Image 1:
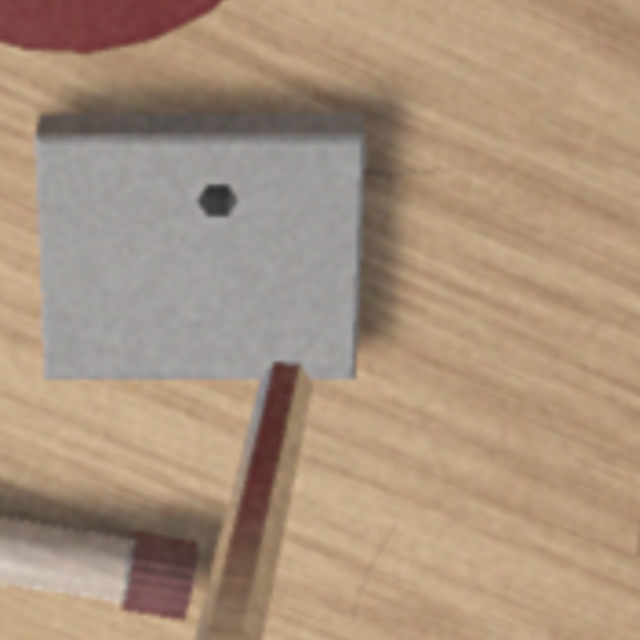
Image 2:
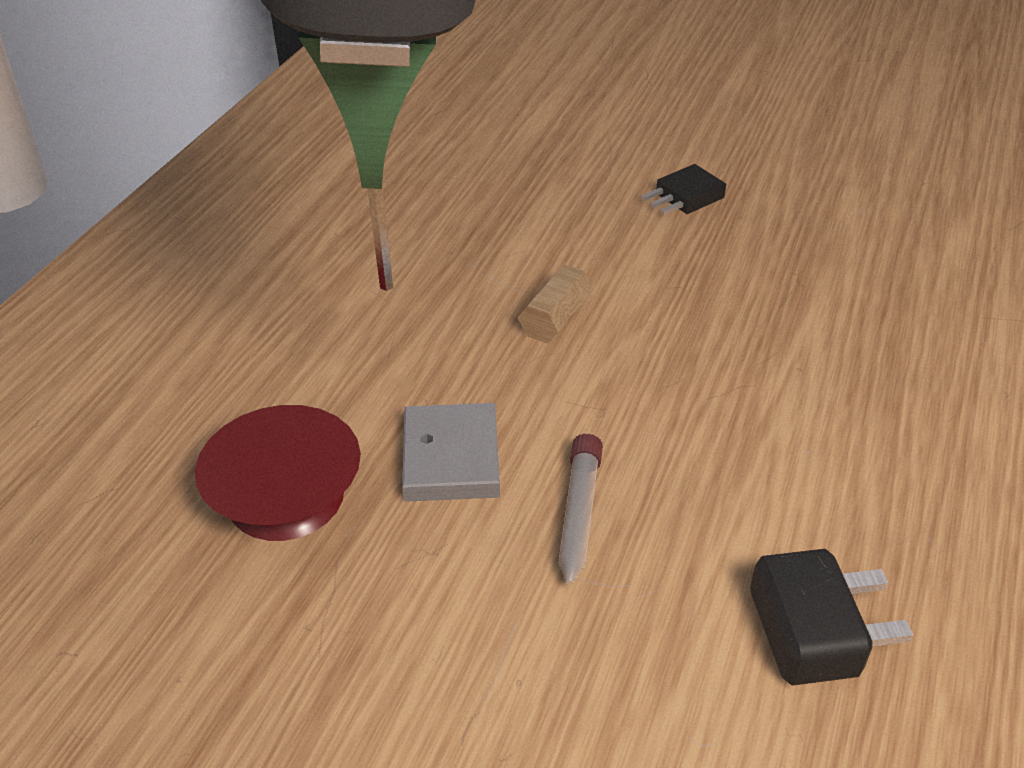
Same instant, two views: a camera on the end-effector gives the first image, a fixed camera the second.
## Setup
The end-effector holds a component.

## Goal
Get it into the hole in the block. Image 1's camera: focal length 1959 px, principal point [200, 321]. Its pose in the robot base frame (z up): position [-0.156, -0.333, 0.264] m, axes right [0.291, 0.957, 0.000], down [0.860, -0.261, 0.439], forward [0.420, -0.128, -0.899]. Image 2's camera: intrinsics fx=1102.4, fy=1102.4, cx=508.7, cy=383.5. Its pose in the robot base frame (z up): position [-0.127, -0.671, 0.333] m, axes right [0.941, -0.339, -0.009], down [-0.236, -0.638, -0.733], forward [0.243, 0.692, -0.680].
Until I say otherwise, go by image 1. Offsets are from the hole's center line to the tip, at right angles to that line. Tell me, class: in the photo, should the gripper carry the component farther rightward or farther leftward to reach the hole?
It should carry it farther leftward.

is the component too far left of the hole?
no

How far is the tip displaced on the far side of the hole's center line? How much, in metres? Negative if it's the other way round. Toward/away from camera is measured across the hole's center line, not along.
-0.010

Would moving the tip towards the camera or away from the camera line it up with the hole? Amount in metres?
Away, 0.010 m
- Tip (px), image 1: [287, 381]
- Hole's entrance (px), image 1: [217, 200]
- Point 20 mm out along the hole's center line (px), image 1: [219, 258]
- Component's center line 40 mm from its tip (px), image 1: [237, 598]
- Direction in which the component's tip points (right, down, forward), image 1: [0.14, -0.44, 0.89]
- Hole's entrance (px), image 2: [426, 438]
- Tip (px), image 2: [386, 286]
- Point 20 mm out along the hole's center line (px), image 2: [423, 403]
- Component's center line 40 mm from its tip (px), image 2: [377, 204]
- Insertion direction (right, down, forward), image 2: [0.01, 0.73, 0.68]
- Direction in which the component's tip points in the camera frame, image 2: [0.00, 0.63, 0.78]
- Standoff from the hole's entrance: 0.074 m
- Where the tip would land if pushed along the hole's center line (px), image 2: [401, 428]
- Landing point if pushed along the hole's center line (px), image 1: [265, 131]
